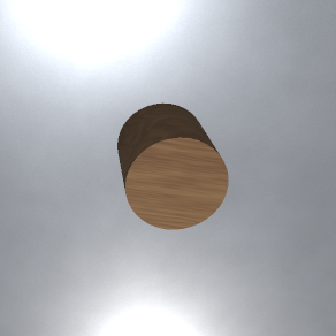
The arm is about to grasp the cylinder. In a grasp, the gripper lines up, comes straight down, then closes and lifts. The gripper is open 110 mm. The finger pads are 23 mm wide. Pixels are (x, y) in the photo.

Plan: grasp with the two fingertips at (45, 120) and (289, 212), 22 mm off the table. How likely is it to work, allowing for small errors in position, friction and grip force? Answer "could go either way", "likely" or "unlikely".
likely
